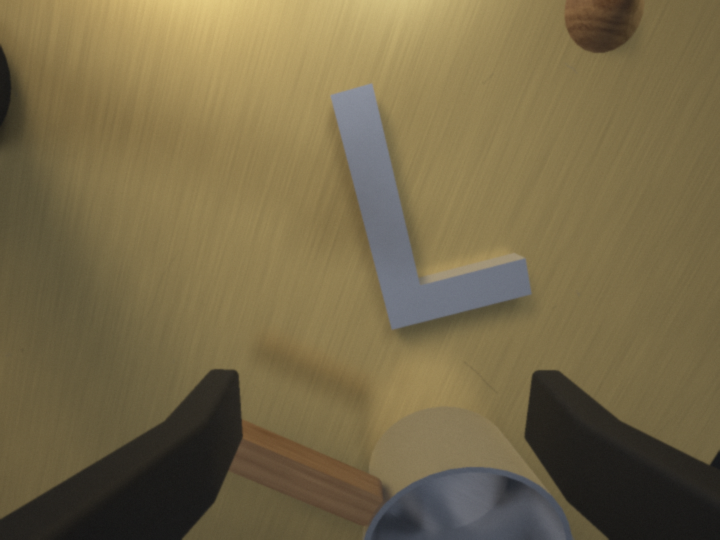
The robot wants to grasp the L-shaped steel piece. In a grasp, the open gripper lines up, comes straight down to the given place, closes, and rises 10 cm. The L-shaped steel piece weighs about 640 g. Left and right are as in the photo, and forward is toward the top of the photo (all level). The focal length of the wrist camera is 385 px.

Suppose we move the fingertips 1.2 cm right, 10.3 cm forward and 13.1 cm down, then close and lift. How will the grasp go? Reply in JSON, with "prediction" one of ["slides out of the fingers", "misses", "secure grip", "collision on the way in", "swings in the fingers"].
{"prediction": "swings in the fingers"}

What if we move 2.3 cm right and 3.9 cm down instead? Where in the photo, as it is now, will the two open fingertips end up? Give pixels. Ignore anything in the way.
(328, 347) and (541, 348)

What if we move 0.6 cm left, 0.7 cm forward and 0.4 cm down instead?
(221, 376) and (503, 376)

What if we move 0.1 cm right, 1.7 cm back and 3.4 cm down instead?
(271, 393) and (486, 393)
